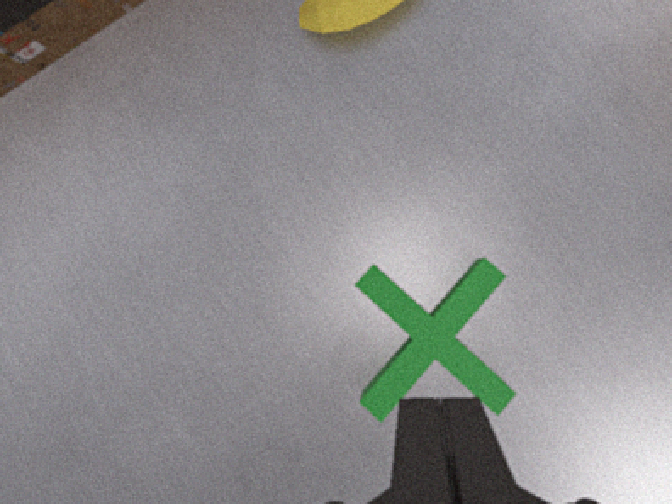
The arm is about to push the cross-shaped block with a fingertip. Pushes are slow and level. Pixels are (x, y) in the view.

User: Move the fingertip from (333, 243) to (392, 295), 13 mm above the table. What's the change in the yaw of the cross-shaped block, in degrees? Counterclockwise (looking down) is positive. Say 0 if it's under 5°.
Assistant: 0
